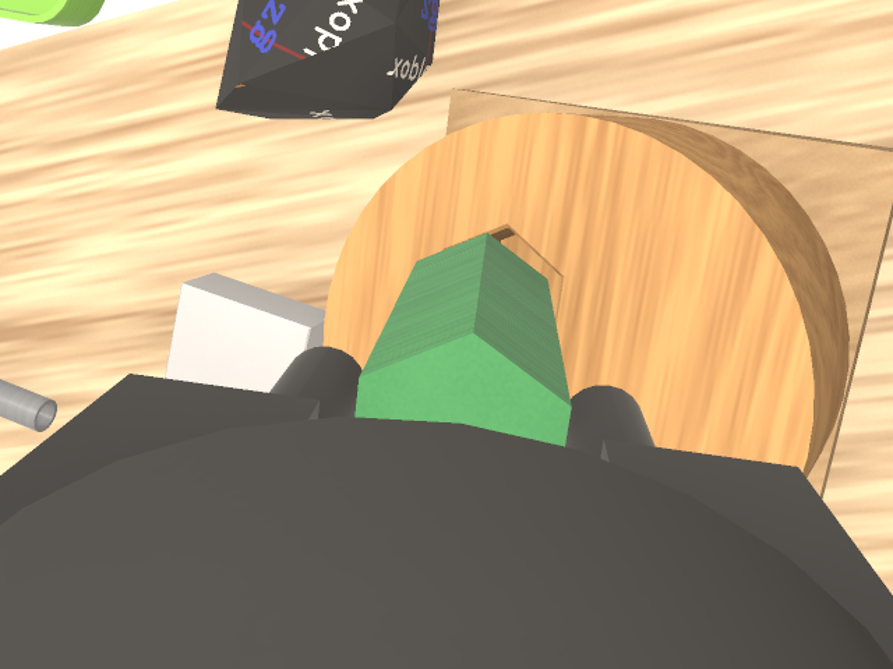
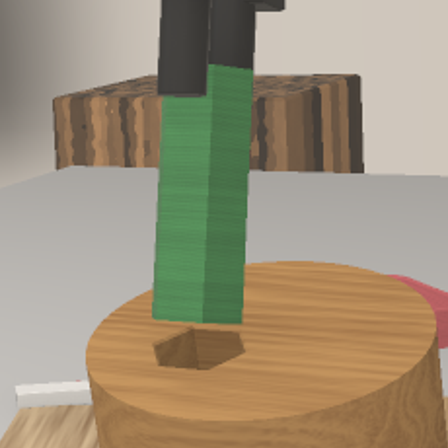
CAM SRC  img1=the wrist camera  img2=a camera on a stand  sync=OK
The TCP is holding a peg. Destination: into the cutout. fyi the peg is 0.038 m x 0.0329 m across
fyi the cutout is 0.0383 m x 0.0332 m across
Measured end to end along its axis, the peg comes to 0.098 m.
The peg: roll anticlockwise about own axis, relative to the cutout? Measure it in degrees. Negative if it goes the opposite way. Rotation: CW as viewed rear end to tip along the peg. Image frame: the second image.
0
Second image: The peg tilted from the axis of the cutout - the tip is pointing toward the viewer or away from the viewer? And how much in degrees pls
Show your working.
If it were straight, the peg would be seen about 65° from end-on
It's seen about 88° from end-on
Its rear end leans 88 - 65 = 23° away from the viewer, so its tip points toward the viewer
=> Toward, 23°
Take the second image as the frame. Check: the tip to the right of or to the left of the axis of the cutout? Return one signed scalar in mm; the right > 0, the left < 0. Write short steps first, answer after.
Tip at (196, 321), cutout at (199, 347)
Gap along the axis ≈ 11.1 mm
Pushed straight in, it lands at (199, 347)
Its miss has a component of 0.2 px to the right
Scale that way ≈ 2.58 px/mm
Offset = 0.2 / 2.58 = 0.1 mm
=> 0.1
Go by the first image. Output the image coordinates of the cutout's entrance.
(496, 300)
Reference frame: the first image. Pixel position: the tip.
(476, 307)
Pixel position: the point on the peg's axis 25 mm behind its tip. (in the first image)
(473, 332)
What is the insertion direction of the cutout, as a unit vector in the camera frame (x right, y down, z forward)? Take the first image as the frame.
[0.48, -0.18, 0.86]
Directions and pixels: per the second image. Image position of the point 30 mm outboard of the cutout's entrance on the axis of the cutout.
(189, 276)
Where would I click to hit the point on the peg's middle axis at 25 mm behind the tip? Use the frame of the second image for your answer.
(199, 256)
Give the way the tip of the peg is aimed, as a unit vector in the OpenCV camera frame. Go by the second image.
[-0.05, 0.99, -0.10]
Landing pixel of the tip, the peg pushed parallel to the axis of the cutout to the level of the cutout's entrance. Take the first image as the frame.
(496, 300)
